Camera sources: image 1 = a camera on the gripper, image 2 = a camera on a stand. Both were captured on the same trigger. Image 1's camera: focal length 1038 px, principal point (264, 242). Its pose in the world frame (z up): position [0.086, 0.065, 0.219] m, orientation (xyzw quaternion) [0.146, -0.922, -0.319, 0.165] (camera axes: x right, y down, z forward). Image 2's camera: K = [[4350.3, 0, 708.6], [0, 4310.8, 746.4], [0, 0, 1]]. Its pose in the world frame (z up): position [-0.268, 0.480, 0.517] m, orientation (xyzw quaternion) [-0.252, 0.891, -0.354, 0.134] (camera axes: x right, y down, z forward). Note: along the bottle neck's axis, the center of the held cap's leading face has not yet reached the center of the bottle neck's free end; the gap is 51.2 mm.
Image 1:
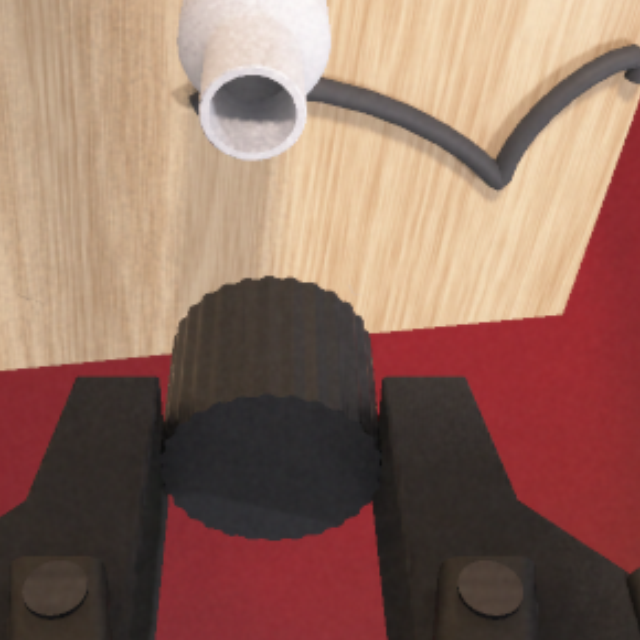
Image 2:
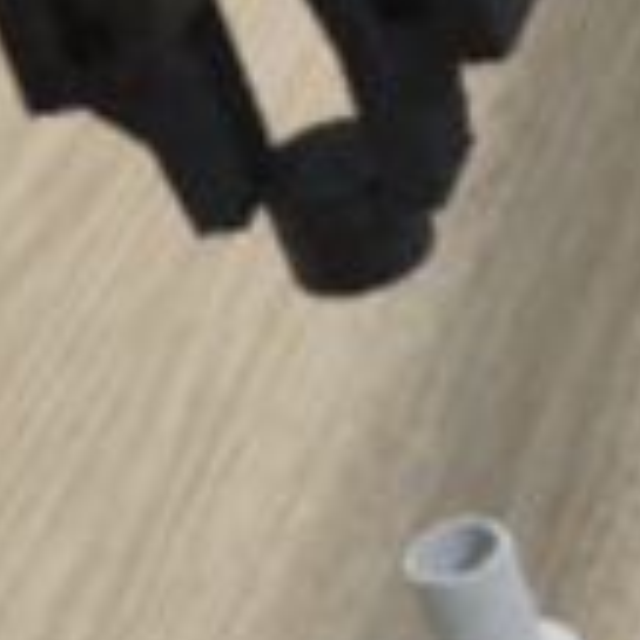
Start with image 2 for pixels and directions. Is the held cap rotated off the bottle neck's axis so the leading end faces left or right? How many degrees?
2 deg right
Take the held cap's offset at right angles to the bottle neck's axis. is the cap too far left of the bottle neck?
no
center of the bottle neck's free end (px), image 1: (252, 115)
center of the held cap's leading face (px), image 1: (272, 352)
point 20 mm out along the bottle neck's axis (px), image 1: (250, 189)
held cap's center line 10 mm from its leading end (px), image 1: (271, 423)
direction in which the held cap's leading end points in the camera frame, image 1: [0.01, -0.61, 0.79]
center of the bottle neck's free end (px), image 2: (455, 550)
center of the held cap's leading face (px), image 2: (365, 254)
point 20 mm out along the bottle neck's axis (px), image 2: (414, 439)
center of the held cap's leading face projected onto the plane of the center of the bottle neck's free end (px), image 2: (471, 549)
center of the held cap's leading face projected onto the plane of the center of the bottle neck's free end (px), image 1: (270, 115)
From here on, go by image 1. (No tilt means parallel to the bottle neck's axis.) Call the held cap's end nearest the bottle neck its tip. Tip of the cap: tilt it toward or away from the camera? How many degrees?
Away, 2°
